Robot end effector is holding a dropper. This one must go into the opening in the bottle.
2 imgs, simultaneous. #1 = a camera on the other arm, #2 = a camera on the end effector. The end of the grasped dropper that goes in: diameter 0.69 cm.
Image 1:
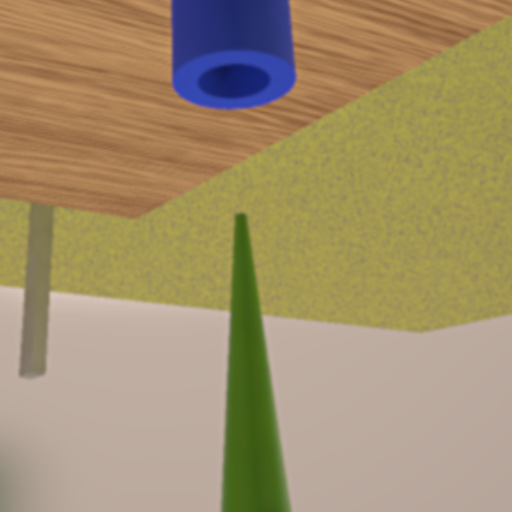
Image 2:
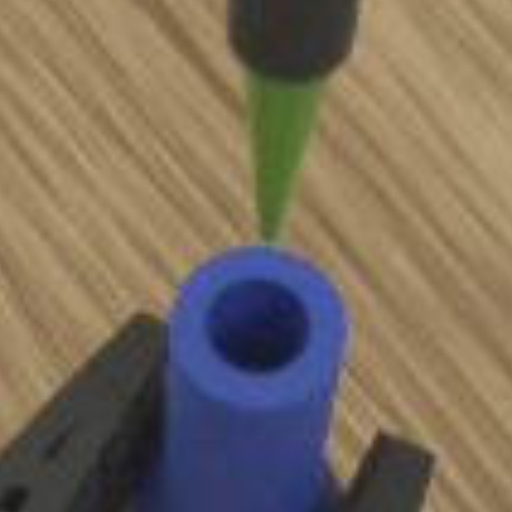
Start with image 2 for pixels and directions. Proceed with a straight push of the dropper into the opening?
Yes. It's lined up and straight, so slide it straight in.
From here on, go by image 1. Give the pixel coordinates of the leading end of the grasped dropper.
[240, 215]
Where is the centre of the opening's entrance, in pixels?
[233, 81]
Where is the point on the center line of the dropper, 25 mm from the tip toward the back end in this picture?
[253, 458]
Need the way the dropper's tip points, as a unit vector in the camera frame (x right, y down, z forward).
[0.00, -0.88, 0.48]
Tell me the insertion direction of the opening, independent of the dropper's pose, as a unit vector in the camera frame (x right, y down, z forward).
[0.00, -0.88, 0.48]
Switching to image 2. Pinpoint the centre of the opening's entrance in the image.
[258, 325]
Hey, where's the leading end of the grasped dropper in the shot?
[267, 236]
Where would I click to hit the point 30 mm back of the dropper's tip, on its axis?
[289, 39]
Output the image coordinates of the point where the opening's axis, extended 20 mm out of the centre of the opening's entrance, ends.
[269, 219]
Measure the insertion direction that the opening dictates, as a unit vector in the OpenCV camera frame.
[-0.01, 0.44, 0.90]
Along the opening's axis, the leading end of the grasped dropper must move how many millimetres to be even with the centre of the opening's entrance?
17 mm
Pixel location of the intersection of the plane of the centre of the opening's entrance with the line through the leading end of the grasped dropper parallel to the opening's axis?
[258, 325]
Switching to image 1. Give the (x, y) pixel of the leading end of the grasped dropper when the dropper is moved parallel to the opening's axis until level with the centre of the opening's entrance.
[233, 81]
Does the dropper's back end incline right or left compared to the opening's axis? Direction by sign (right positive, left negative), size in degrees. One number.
0
